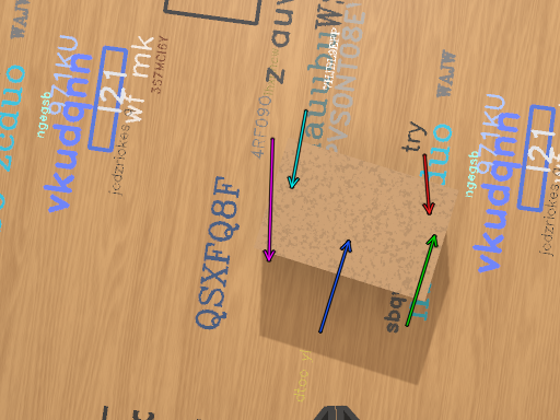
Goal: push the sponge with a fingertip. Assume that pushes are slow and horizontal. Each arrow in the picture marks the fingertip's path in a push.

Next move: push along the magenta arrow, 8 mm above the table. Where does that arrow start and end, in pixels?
From (272, 139) to (268, 260)

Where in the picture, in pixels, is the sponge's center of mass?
(354, 220)

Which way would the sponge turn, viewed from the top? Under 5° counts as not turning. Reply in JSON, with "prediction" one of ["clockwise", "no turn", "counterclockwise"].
{"prediction": "counterclockwise"}
